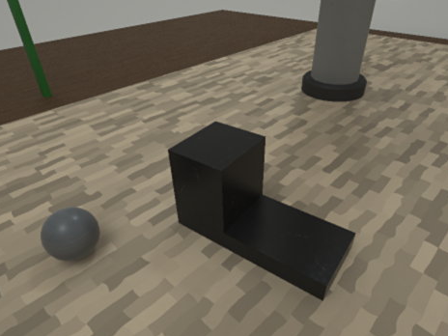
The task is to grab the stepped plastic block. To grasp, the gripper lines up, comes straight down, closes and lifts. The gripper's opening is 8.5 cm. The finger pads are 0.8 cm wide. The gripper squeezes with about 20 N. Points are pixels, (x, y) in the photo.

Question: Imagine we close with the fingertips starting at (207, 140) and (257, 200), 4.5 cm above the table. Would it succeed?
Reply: Yes
